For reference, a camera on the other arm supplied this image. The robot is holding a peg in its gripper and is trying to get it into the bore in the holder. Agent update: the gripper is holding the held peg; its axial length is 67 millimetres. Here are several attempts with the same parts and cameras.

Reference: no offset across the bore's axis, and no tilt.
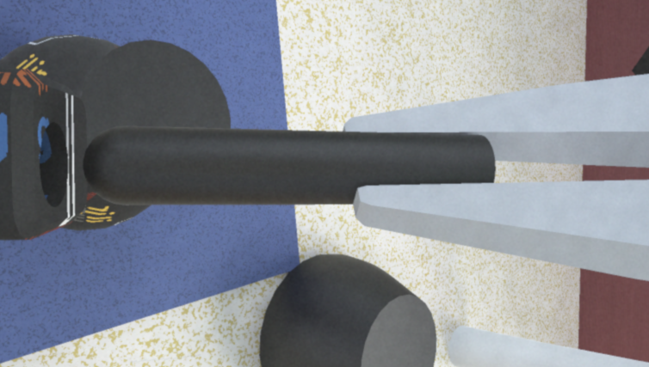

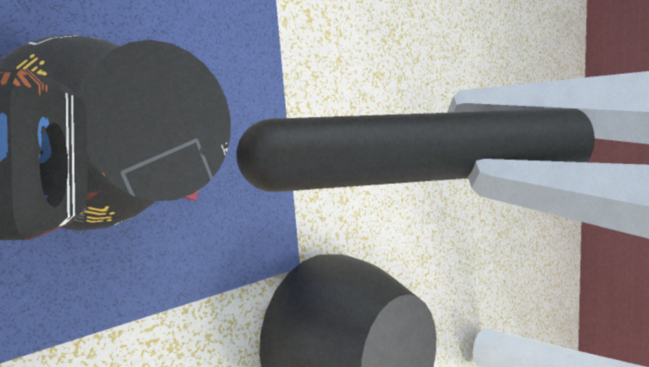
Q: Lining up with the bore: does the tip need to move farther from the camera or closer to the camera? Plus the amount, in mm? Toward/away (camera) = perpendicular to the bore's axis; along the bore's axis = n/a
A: closer, 1.4 mm
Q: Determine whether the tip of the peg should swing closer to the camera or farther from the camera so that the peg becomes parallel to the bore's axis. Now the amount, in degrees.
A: farther, 4 degrees
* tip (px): [237, 157]
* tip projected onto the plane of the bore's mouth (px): [57, 154]
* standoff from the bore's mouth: 27.8 mm

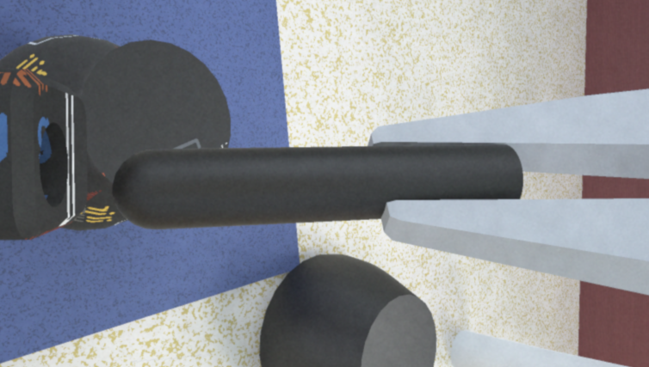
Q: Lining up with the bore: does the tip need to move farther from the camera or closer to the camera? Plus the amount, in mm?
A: farther, 2.5 mm
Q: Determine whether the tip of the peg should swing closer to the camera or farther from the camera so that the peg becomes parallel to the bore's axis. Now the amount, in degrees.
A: farther, 2 degrees
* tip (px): [113, 190]
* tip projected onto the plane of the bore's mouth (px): [49, 190]
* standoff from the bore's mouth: 9.1 mm

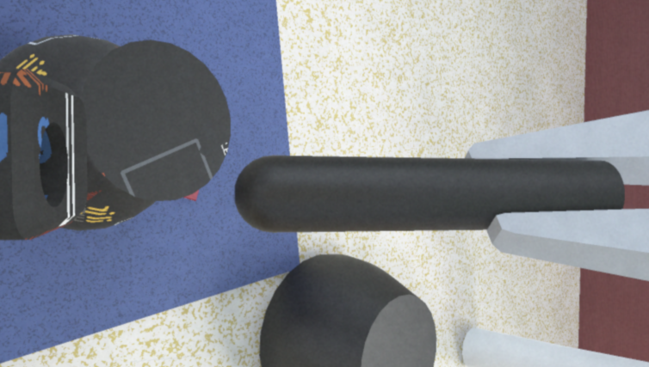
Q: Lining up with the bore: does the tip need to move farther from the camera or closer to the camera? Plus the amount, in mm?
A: farther, 2.4 mm
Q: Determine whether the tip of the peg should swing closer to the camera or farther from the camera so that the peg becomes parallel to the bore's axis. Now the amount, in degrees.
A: 0 degrees
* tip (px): [234, 193]
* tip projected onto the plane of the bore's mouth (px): [49, 193]
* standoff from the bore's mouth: 27.4 mm

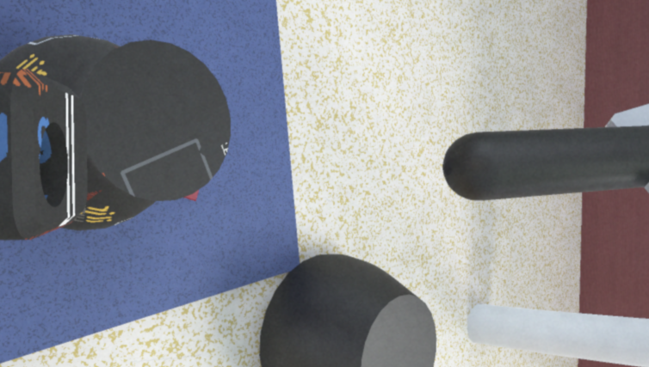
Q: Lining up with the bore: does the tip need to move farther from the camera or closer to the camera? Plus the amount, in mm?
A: closer, 0.2 mm
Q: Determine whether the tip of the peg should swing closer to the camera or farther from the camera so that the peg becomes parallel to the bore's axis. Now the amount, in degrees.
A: farther, 7 degrees
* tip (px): [447, 168]
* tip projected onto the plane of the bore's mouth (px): [55, 163]
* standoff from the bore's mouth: 65.2 mm
